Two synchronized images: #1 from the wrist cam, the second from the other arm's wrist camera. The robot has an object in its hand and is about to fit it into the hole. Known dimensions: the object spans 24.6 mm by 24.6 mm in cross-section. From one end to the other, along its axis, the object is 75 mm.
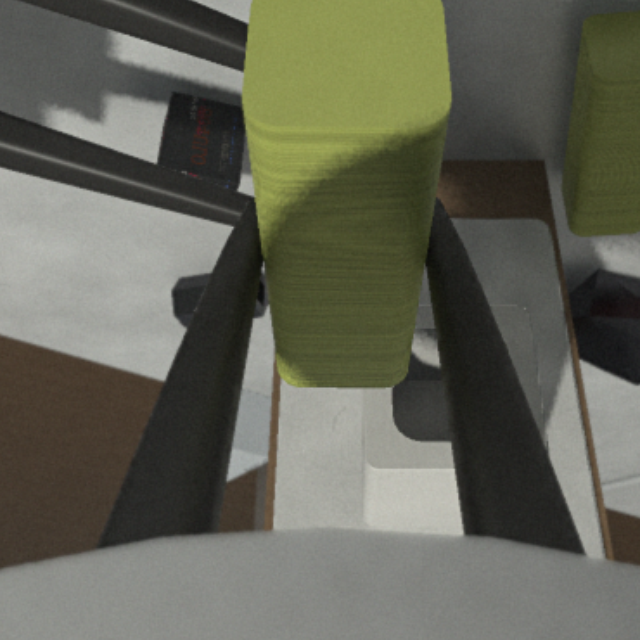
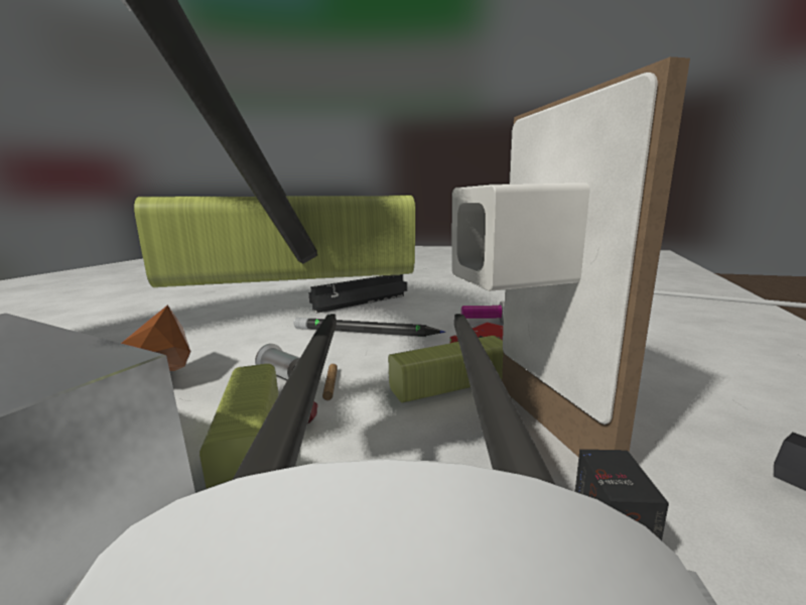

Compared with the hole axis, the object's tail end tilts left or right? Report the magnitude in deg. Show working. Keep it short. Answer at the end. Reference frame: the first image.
Leading end at [343, 327]
50 mm back along its center line: [345, 172]
If it were straight, that would be at [340, 165]
The difference has a component of 5.7 px right
At about 6.81 px/mm, that's 5.7 / 6.81 = 0.8 mm
Its tail end leans asin(0.8 / 50) = 1° that way, so its leading end points left
=> Right, 1°
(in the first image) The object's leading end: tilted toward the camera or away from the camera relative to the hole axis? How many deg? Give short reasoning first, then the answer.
If it were straight, the object would be seen about 28° from end-on
It's seen about 26° from end-on
Its tail end leans 28 - 26 = 2° toward the camera, so its leading end points away from the camera
=> Away, 2°
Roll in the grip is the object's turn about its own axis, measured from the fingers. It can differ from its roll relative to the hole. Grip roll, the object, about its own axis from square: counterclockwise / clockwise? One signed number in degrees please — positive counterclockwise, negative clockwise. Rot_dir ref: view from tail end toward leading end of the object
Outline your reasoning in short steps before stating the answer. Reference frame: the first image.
Across its leading end, its midline runs from [278, 326] to [407, 327]
Square in the fingers, that would run from [278, 326] to [407, 327]
So it's rolled about 0°
=> 0
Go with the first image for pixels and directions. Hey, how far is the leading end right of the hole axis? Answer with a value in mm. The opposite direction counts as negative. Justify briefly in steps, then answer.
Leading end at [343, 327], hole at [451, 382]
Gap along the axis ≈ 35.7 mm
Pushed straight in, it lands at [344, 402]
Its miss has a component of 105.0 px left
Scale that way ≈ 4.43 px/mm
Offset = 105.0 / 4.43 = 23.7 mm
=> -23.7
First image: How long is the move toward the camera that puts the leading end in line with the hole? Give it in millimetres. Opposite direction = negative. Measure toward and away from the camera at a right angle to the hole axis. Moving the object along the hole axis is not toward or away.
-7.9
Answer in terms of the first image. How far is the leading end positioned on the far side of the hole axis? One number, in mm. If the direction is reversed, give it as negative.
-7.9
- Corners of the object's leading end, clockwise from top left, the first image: [281, 270], [404, 271], [409, 388], [275, 387]
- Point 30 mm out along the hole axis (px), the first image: [465, 319]
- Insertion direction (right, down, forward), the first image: [0.00, 0.61, 0.79]
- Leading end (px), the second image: [404, 233]
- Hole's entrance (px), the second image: [470, 236]
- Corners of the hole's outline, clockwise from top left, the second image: [457, 202], [486, 202], [484, 273], [456, 263]
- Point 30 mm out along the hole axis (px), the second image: [402, 240]
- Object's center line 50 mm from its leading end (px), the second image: [248, 238]
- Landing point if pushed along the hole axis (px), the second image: [499, 228]
